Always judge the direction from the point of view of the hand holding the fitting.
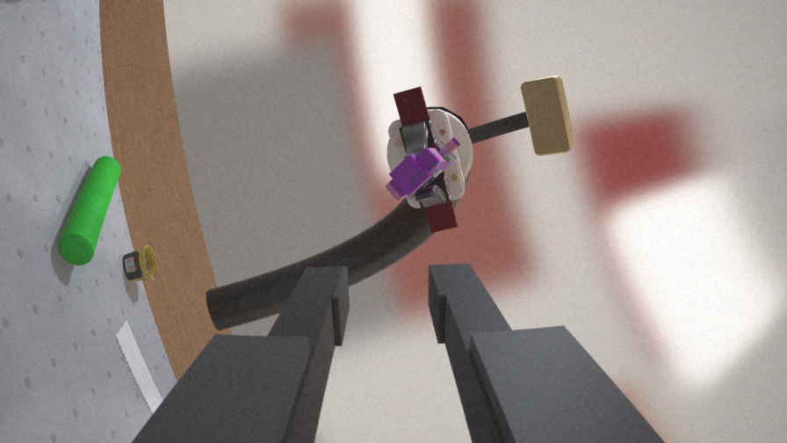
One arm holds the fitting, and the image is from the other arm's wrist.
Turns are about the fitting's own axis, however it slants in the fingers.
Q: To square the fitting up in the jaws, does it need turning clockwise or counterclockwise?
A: Counterclockwise
